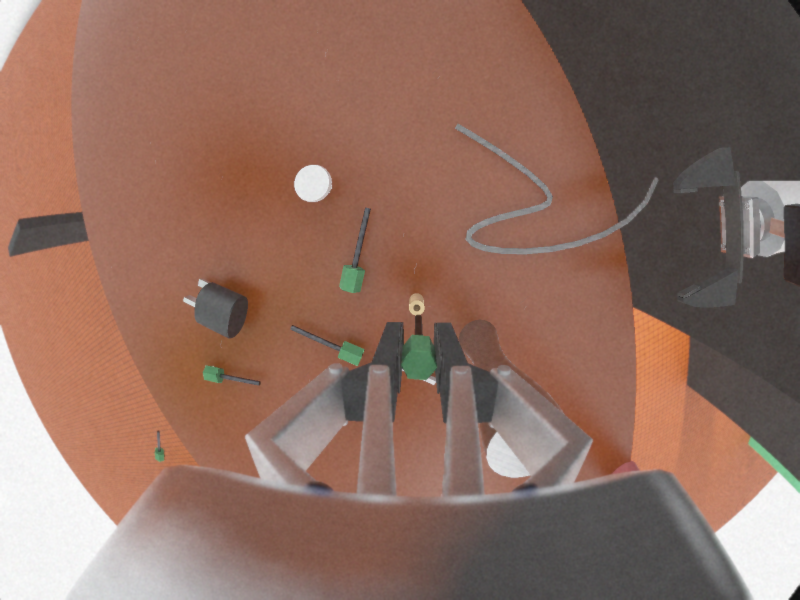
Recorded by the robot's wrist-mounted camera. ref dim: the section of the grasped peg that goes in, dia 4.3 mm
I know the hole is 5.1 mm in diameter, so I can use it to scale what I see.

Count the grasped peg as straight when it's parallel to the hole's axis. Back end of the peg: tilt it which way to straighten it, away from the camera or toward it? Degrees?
Toward the camera, 2°
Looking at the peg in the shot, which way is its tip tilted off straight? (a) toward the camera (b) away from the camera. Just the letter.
a
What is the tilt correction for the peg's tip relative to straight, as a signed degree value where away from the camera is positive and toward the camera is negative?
+2°
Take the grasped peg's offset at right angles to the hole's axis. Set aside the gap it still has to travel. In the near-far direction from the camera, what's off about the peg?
It's too near the camera.
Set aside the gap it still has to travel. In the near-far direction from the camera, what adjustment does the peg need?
Move it farther from the camera.
